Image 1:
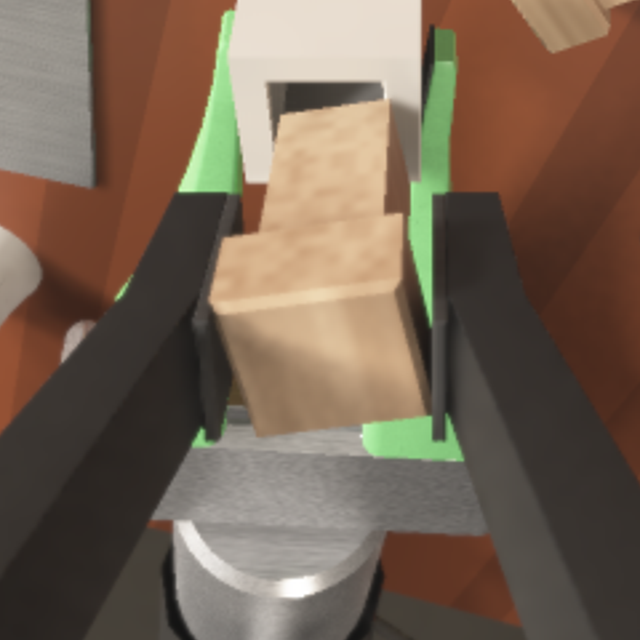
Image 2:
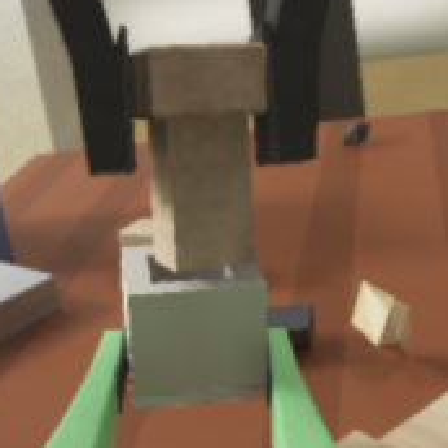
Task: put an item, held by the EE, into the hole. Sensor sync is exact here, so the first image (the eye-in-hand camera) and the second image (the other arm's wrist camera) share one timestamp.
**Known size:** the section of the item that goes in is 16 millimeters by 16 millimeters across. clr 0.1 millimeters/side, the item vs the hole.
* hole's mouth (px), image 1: (328, 122)
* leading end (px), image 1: (346, 151)
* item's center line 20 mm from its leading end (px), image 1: (337, 242)
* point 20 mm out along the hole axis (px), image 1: (319, 233)
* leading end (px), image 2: (204, 261)
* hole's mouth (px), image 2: (189, 265)
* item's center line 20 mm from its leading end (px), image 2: (198, 160)
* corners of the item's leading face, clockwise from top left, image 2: (155, 260), (230, 252), (255, 263), (175, 271)
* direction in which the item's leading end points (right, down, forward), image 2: [0.05, 0.99, 0.11]
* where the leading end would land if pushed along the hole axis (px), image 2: (204, 271)
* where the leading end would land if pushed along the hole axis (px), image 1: (347, 141)
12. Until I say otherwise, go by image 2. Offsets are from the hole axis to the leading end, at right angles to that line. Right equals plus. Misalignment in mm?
3.0 mm
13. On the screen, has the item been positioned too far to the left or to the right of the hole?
It has been positioned too far to the right.
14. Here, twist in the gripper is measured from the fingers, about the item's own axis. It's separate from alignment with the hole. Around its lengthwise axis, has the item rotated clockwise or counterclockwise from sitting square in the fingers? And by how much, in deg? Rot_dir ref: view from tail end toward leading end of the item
10 degrees counterclockwise
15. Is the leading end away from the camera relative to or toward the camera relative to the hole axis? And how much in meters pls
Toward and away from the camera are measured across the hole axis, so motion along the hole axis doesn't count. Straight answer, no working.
0.0037 m toward
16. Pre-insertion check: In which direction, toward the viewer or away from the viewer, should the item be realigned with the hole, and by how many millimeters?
Away from the viewer, 3.7 mm
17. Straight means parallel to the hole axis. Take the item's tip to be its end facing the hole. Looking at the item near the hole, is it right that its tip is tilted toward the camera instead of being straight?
Yes
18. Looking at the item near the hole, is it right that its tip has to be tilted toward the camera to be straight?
No
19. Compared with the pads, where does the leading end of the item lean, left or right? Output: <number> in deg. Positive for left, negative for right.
0
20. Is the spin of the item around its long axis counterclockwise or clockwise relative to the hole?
counterclockwise
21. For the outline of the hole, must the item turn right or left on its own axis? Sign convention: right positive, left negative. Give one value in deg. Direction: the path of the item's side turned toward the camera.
-10
